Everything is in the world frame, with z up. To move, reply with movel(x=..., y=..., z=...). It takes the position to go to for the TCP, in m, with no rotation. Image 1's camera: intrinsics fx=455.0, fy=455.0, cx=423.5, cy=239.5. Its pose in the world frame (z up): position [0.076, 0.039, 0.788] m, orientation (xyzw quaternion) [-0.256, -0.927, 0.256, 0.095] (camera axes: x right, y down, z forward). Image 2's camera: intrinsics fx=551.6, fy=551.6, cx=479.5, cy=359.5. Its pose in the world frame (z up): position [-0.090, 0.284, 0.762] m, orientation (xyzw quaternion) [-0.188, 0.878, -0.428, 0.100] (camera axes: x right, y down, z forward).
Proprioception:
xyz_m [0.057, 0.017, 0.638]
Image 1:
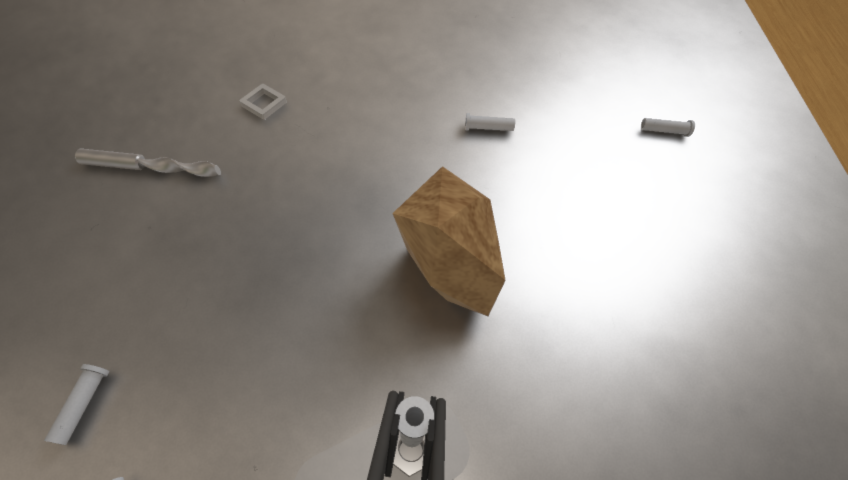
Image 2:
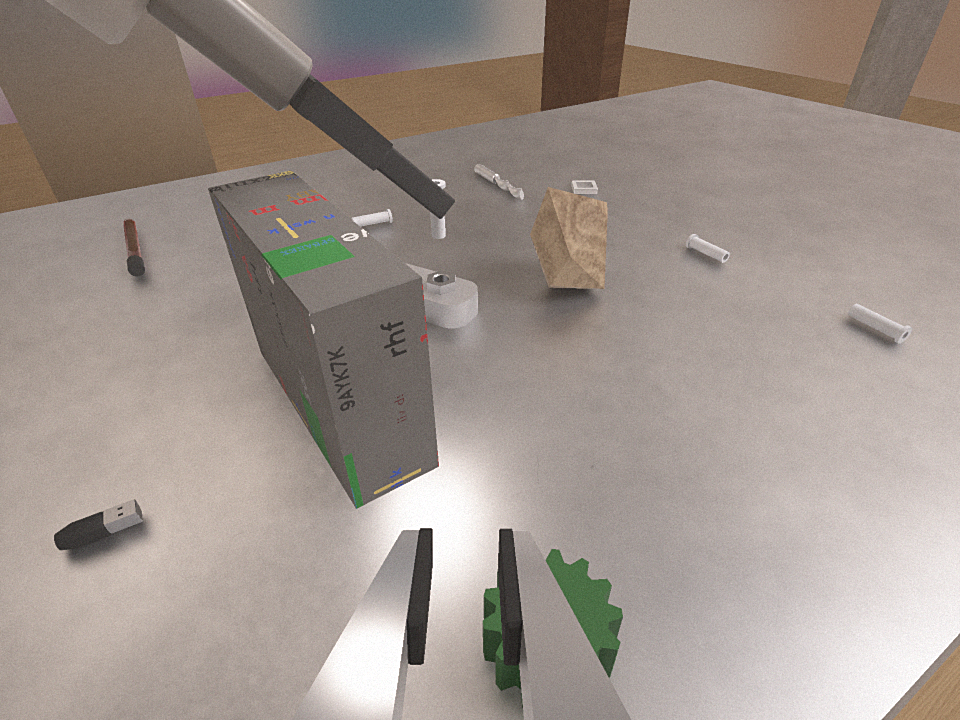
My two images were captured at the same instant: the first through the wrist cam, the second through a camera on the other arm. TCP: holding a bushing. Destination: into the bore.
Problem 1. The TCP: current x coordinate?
0.057 m
